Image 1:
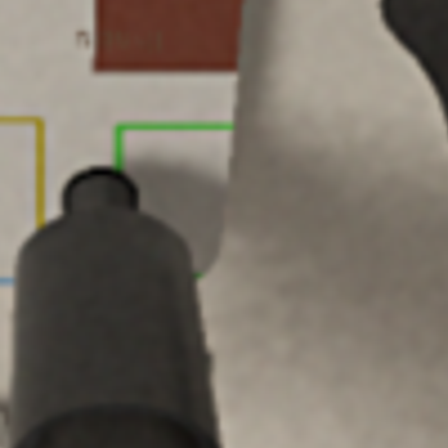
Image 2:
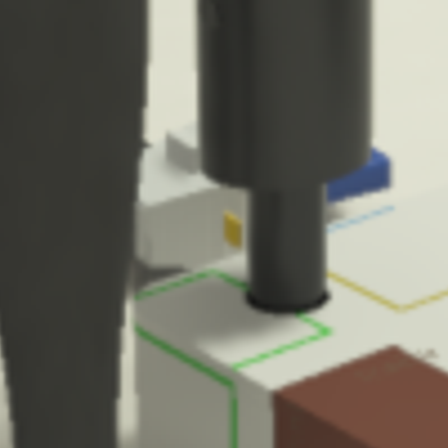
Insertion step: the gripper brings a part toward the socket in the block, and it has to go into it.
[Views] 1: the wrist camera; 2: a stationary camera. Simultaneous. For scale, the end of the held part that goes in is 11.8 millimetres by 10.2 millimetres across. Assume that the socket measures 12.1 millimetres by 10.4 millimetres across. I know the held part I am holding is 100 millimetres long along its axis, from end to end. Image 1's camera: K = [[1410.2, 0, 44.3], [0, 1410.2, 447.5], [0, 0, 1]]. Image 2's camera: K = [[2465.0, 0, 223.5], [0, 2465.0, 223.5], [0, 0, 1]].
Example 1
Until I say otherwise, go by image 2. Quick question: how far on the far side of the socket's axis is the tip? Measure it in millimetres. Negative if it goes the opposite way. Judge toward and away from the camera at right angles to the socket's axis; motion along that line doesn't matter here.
0.0
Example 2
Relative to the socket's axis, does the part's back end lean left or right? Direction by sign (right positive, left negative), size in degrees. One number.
0
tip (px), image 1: (99,202)
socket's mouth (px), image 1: (99,201)
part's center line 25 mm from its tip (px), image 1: (105,295)
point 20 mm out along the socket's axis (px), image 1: (104,274)
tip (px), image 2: (287,295)
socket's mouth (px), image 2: (287,296)
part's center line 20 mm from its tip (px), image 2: (286,151)
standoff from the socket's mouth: 0.2 mm
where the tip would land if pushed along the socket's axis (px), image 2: (287,296)
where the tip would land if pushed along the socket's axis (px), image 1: (99,201)
